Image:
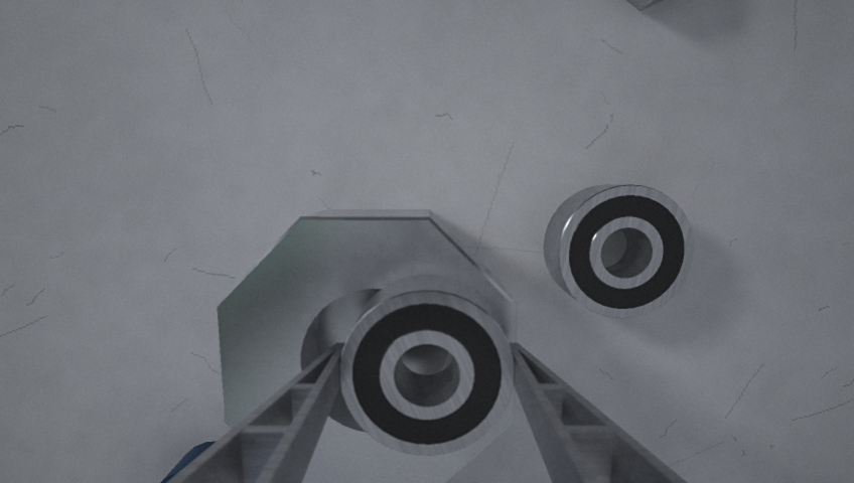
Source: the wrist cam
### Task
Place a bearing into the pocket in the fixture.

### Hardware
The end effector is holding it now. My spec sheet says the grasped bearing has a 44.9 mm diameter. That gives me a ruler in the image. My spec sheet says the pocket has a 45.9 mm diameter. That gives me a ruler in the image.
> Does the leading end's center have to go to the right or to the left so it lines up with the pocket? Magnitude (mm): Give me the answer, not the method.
left, 14 mm
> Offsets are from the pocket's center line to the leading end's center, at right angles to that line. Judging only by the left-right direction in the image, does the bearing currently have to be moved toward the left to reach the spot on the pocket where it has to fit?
Yes
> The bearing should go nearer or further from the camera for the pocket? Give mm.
Further, 7 mm.
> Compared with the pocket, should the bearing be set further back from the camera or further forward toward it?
Further back
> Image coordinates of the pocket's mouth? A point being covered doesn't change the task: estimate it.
(376, 362)
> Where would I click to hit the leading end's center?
(426, 347)
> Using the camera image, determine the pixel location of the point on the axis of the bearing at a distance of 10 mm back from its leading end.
(426, 362)
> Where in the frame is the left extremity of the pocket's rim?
(301, 352)
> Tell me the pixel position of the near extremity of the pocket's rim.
(386, 289)
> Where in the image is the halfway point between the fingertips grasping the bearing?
(426, 354)
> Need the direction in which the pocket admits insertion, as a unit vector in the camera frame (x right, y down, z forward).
[0.00, -0.14, 0.99]
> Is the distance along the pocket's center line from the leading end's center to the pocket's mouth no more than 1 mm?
yes
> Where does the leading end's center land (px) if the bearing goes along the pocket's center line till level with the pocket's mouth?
(426, 347)
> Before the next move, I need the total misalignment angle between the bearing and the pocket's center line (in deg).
0.0°
